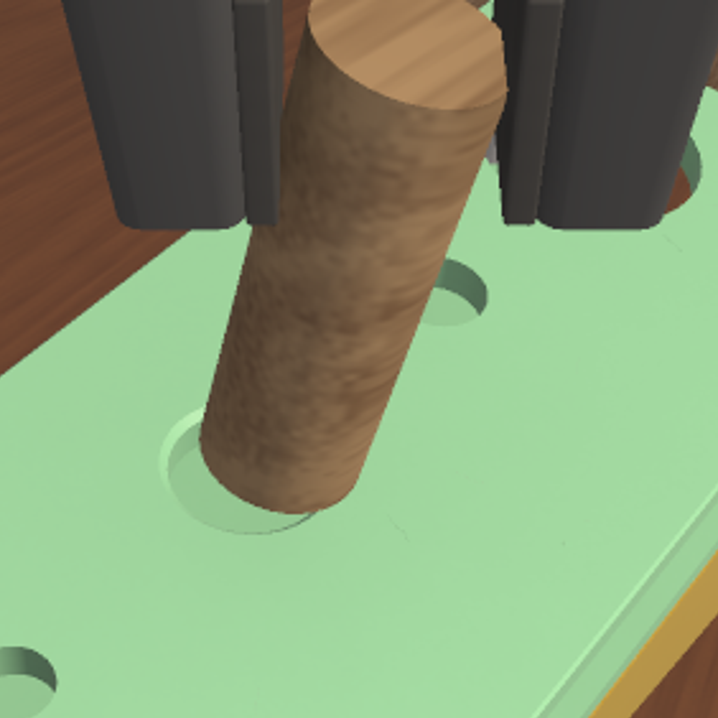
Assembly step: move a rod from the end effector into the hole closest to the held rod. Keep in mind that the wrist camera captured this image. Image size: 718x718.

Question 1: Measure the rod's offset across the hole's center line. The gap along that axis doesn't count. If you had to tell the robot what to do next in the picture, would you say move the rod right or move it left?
I'd say move it left.

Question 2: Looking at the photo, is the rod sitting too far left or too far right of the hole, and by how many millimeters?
Too far right, 2.9 mm

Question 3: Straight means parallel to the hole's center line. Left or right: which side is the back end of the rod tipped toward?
Right

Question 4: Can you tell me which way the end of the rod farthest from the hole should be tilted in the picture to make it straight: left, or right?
Left

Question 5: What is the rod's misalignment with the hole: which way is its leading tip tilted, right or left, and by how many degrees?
Left, 9 degrees

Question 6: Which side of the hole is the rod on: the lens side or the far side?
the lens side

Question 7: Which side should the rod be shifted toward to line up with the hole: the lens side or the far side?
the far side
